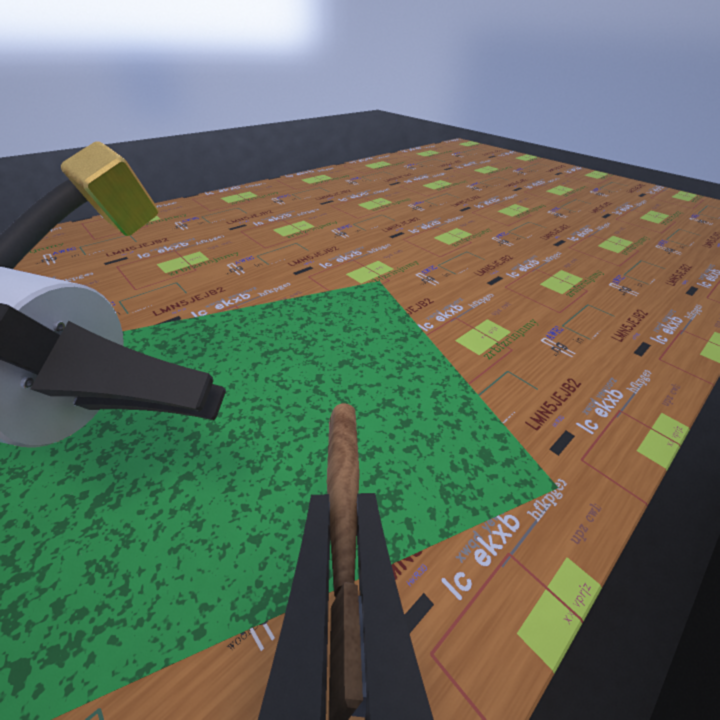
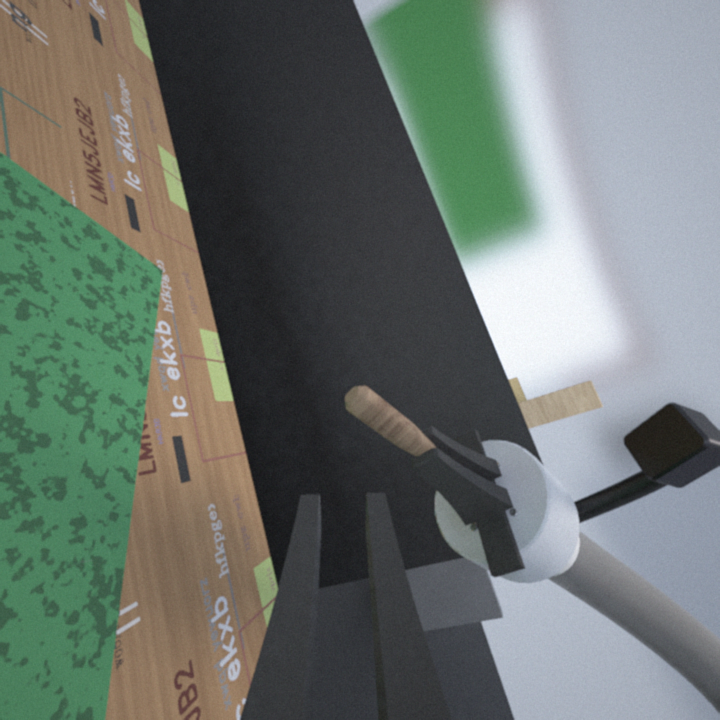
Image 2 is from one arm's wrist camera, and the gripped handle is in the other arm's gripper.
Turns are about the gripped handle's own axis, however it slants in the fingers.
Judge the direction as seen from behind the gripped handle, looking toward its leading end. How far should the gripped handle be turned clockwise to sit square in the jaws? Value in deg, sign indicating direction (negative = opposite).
-19
